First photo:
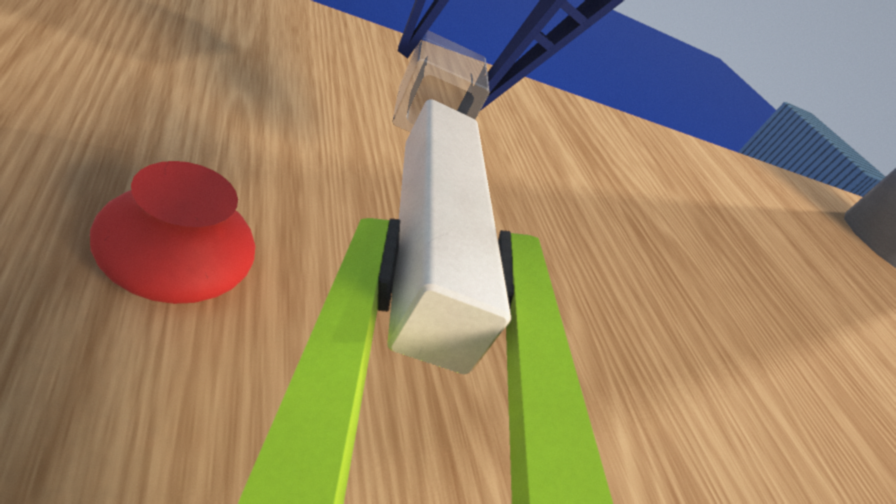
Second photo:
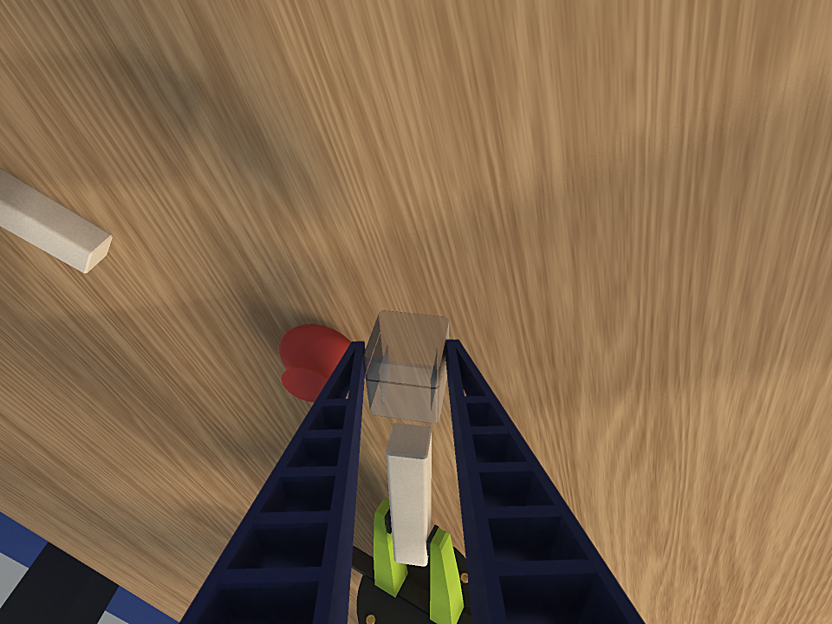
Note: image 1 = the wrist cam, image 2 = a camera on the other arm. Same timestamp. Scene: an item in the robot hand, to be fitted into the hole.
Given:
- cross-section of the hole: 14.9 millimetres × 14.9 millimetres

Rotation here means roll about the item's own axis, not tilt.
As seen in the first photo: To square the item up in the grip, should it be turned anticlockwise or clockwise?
anticlockwise
